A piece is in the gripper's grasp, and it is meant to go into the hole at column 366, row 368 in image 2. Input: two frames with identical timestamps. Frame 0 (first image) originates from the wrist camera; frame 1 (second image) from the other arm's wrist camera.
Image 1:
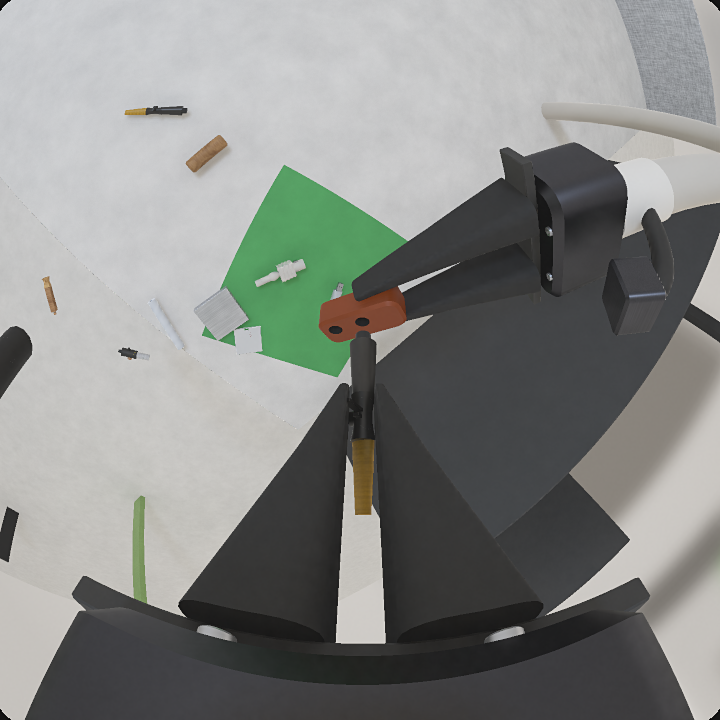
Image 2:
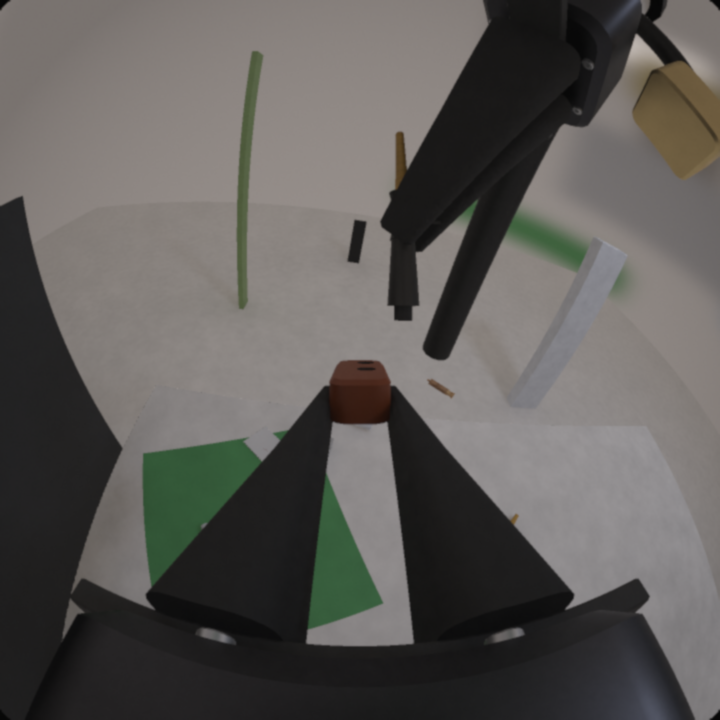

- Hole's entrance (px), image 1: (362, 322)
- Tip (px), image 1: (363, 334)
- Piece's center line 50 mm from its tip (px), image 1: (363, 437)
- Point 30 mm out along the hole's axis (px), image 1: (362, 369)
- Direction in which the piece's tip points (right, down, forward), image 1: [0.00, -0.85, 0.52]
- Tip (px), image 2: (403, 320)
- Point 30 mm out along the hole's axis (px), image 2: (366, 296)
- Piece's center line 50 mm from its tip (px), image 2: (402, 197)
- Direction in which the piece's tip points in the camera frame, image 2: [0.00, 0.99, 0.15]
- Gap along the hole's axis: 20.3 mm
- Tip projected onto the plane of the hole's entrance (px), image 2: (402, 372)
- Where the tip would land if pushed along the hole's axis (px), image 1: (363, 302)

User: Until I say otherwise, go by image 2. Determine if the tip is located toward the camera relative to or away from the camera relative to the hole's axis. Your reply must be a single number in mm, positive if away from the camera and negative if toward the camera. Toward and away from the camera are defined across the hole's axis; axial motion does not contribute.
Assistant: -6.1

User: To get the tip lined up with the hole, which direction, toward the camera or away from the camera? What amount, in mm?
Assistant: Away, 6.1 mm
